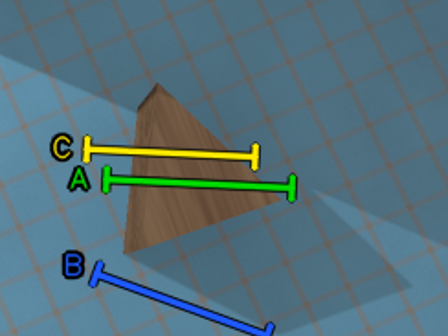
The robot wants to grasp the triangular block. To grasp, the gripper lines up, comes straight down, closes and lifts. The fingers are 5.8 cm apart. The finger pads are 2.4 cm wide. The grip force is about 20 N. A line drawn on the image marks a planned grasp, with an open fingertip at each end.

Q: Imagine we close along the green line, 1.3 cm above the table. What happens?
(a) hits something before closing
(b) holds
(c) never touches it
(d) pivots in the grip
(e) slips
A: b
